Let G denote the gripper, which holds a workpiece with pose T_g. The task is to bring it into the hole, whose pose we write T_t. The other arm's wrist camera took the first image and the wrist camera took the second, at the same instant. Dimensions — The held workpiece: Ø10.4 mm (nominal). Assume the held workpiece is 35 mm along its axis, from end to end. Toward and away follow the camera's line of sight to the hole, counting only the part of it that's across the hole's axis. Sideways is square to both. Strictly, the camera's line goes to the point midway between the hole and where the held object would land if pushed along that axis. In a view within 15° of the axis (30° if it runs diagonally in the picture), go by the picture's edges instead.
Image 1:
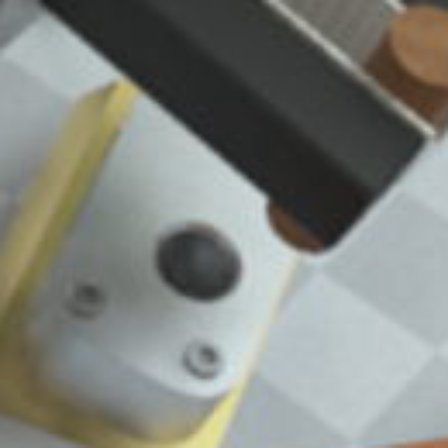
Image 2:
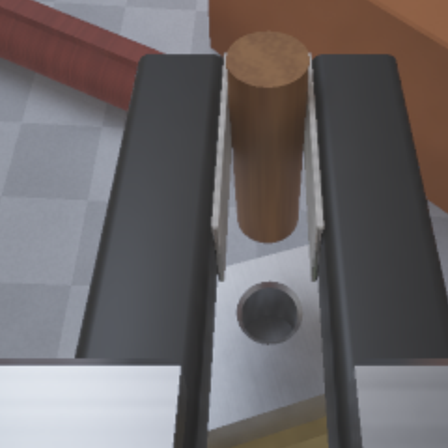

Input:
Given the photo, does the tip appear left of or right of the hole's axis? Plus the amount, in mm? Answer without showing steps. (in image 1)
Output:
7.7 mm right

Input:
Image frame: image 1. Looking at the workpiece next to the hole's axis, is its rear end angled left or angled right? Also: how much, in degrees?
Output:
0°

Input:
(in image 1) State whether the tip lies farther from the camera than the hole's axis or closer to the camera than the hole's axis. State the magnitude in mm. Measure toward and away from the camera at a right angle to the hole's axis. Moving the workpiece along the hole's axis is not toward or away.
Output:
0.6 mm closer
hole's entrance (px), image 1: (198, 261)
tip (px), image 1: (306, 217)
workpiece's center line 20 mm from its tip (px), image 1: (375, 125)
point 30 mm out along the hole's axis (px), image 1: (287, 132)
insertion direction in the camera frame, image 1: [-0.20, 0.42, 0.89]
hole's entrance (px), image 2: (269, 311)
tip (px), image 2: (267, 216)
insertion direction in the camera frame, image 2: [0.00, 0.66, 0.75]
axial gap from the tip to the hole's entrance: 20.1 mm
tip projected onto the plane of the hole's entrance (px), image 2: (267, 273)
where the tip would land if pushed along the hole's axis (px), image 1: (244, 298)
